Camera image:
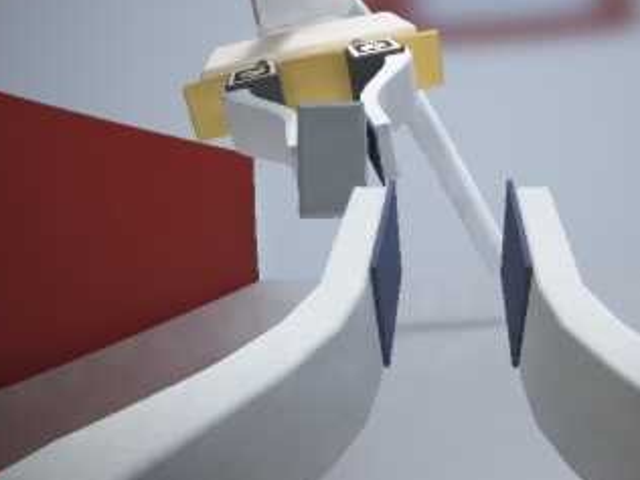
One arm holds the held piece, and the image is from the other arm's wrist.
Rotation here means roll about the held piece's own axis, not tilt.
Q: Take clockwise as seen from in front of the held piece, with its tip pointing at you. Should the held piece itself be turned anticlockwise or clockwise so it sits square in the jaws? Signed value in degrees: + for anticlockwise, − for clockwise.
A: 13

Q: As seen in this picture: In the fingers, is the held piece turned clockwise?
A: Yes
